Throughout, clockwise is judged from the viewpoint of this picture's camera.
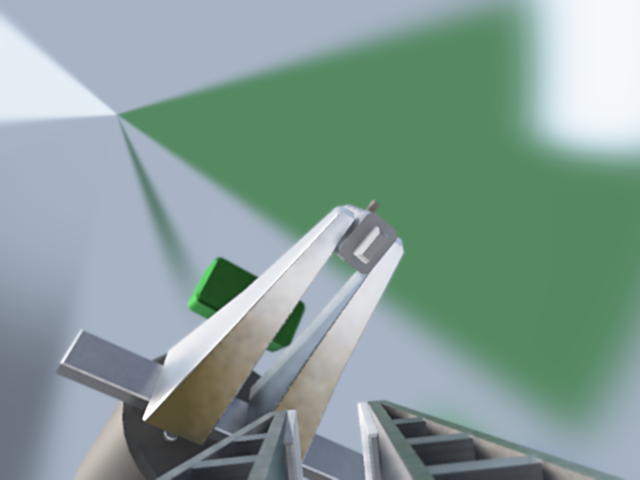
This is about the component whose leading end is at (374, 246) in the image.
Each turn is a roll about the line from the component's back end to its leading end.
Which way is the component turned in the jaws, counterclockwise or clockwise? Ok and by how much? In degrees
clockwise, 10.7°
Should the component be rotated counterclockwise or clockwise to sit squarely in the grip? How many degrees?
counterclockwise, 10.7°
